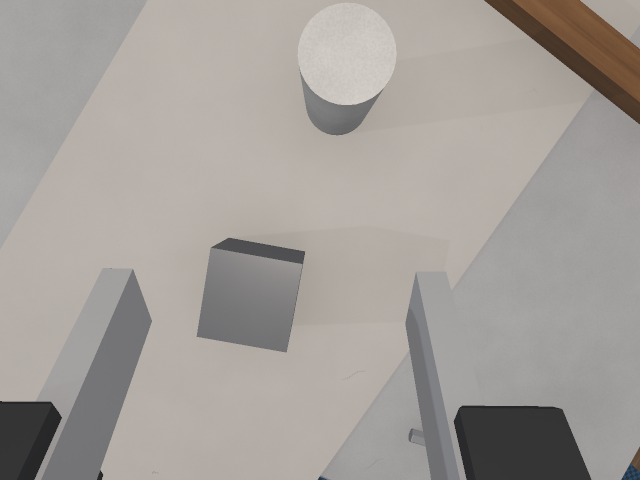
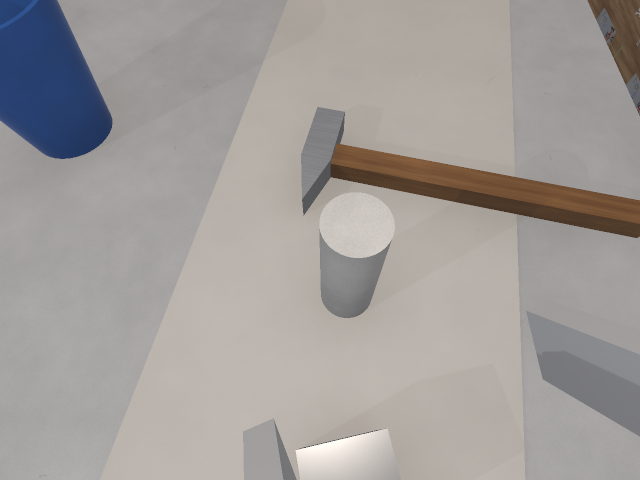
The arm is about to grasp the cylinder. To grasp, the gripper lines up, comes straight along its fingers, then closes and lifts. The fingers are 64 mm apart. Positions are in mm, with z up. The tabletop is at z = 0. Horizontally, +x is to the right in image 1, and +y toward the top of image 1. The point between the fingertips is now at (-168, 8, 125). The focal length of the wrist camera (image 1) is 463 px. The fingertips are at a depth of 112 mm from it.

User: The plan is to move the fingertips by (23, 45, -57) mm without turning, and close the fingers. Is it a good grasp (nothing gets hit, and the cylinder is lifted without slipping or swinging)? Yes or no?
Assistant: No

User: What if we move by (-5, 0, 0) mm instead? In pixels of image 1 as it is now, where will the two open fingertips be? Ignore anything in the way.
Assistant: (122, 291) and (386, 294)

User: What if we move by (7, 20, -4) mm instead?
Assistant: (177, 207) and (436, 210)

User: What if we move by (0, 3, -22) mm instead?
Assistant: (173, 265) and (394, 267)

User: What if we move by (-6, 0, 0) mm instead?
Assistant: (120, 291) and (384, 294)

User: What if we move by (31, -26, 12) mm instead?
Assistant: (269, 417) and (557, 419)

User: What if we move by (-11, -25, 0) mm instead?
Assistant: (105, 388) and (363, 391)

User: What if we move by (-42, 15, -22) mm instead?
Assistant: (23, 221) and (248, 223)

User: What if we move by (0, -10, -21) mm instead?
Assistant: (173, 310) and (394, 312)
